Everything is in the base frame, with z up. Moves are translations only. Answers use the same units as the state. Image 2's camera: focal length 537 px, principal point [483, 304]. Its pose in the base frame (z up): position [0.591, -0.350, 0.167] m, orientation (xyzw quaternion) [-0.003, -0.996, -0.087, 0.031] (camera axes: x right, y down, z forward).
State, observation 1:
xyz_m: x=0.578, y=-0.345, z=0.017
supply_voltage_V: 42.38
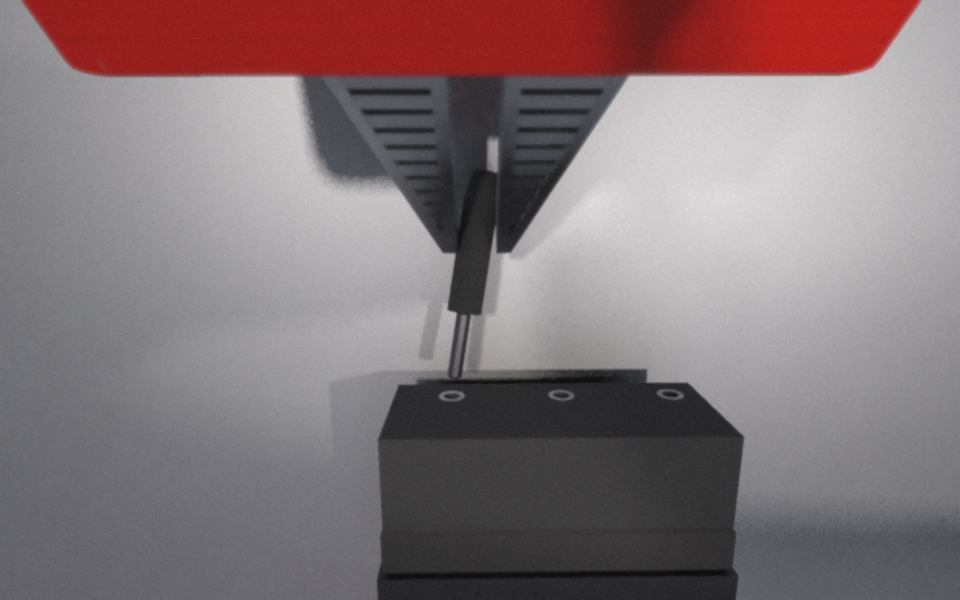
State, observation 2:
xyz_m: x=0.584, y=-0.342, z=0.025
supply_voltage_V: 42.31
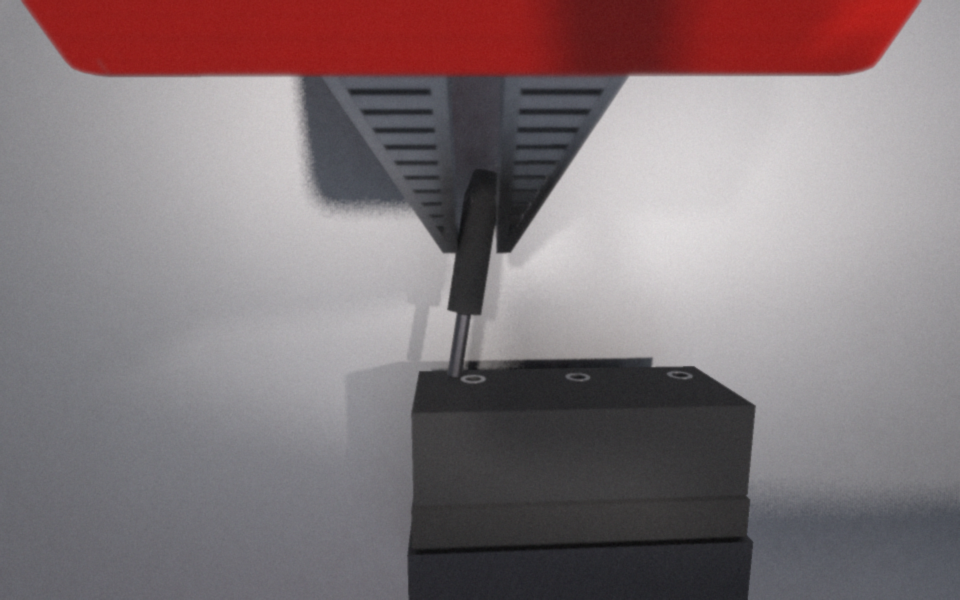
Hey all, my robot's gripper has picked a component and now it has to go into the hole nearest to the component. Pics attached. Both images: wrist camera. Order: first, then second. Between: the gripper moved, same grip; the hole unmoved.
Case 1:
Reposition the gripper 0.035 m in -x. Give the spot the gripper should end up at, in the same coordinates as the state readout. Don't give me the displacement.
x=0.549, y=-0.342, z=0.025

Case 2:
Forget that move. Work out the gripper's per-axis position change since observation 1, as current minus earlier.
x=0.006, y=0.003, z=0.008

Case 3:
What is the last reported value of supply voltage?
42.31 V
